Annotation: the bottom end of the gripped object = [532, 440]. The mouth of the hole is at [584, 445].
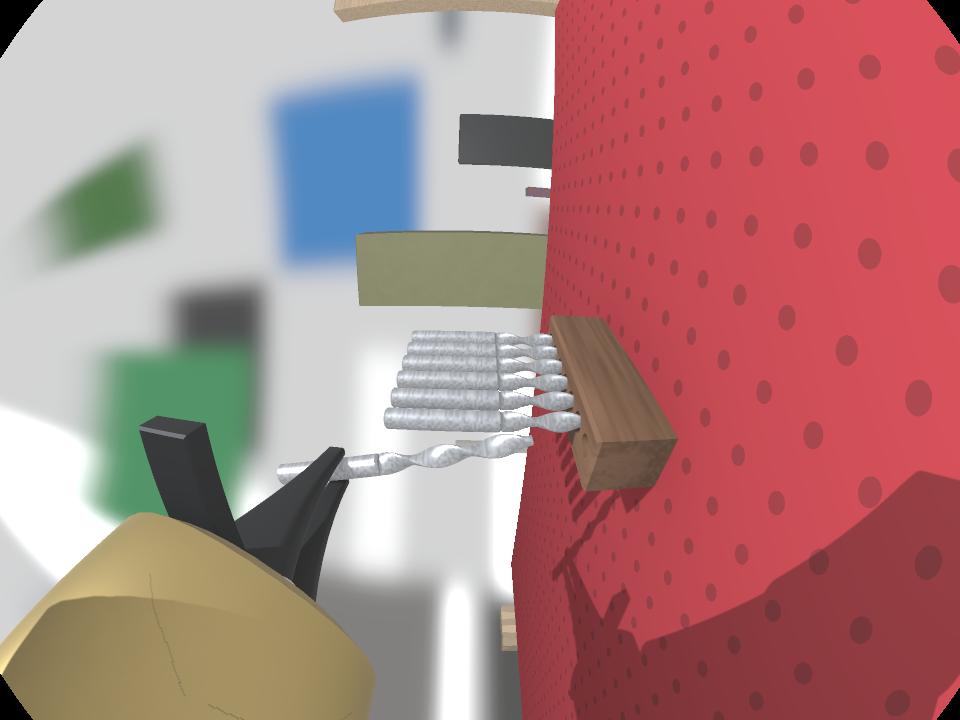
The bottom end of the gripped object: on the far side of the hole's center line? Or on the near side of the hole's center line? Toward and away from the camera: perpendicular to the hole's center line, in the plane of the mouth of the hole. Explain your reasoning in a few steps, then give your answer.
Leading end at [532, 440], hole at [584, 445]
Gap along the axis ≈ 19.6 mm
Pushed straight in, it lands at [588, 439]
Its miss has a component of 3.7 px to the near side
Scale that way ≈ 0.88 px/mm
Offset = 3.7 / 0.88 = 4.2 mm
Final answer: near side
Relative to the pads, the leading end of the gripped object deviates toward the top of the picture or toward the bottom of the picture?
up
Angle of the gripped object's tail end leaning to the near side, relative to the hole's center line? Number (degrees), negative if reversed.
-6
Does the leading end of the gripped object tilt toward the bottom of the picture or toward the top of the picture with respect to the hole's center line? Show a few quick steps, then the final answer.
Leading end at [532, 440]
50 mm back along its center line: [388, 463]
If it were straight, that would be at [382, 435]
The difference has a component of 27.4 px toward the bottom of the picture
At about 2.91 px/mm, that's 27.4 / 2.91 = 9.4 mm
Its tail end leans asin(9.4 / 50) = 11° that way, so its leading end points toward the top of the picture
Final answer: up
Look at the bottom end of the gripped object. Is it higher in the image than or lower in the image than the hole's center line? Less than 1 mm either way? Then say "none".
higher
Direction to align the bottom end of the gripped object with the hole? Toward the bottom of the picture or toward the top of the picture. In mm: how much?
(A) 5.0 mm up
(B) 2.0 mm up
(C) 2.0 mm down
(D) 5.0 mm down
C
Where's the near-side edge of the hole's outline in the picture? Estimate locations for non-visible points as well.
[588, 445]
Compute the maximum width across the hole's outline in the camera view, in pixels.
24
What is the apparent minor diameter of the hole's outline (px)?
7
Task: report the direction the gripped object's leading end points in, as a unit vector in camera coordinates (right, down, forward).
[0.98, -0.18, -0.03]
